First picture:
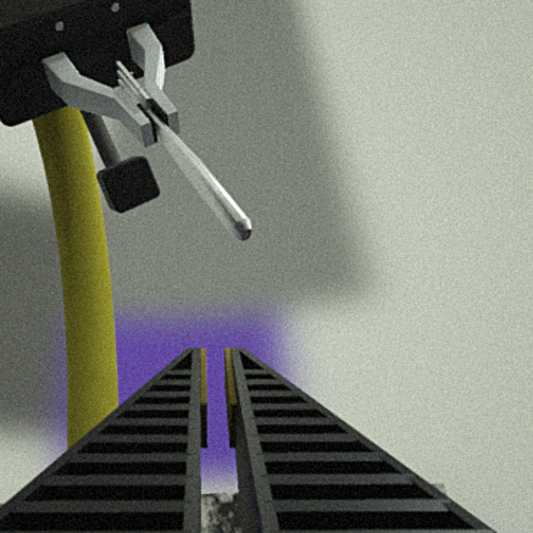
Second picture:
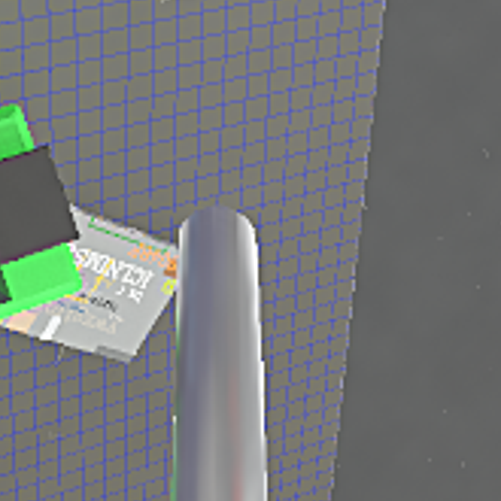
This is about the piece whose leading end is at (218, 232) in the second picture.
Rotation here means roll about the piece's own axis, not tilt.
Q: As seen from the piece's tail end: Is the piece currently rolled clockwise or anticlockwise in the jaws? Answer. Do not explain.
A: anticlockwise
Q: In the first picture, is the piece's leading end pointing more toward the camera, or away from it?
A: toward
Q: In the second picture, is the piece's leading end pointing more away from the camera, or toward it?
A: away
